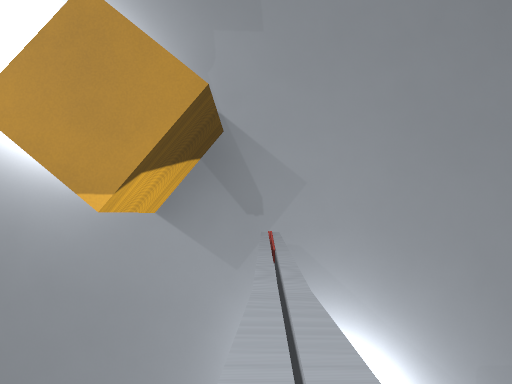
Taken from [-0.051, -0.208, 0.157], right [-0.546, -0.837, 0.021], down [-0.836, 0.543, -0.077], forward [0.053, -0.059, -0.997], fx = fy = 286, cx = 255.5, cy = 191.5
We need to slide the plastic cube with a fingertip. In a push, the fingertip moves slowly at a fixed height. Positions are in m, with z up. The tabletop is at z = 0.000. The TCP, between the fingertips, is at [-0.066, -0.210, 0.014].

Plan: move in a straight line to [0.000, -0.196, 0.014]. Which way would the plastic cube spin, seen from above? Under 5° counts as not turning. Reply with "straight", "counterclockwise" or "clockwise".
counterclockwise

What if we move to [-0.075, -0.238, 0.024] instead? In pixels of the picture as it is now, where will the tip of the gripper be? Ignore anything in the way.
[330, 221]

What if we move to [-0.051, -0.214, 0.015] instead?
[259, 207]

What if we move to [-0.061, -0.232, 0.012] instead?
[300, 205]

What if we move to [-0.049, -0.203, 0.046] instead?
[236, 218]

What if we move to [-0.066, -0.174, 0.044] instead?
[197, 295]

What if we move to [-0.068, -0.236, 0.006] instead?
[312, 212]
